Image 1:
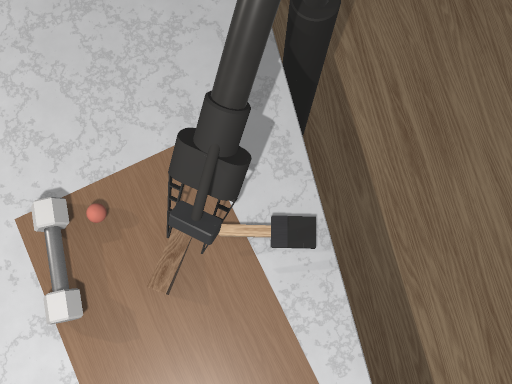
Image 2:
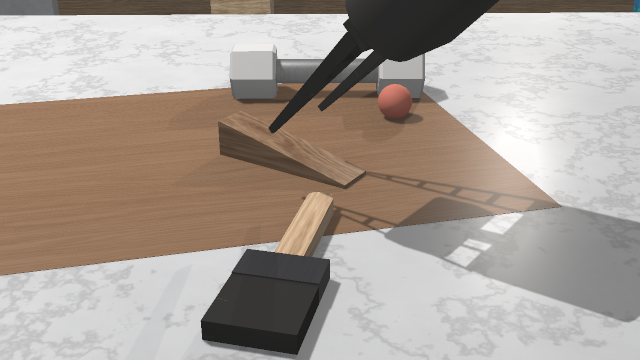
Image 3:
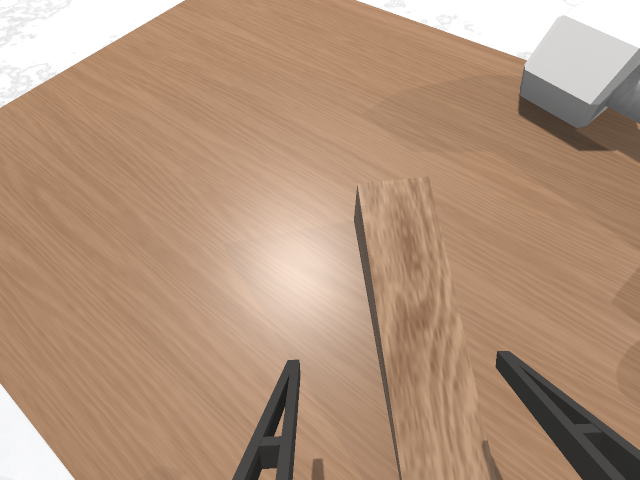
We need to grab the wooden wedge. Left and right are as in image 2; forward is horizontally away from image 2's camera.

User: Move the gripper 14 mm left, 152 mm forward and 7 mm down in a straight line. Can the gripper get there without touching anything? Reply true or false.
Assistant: true
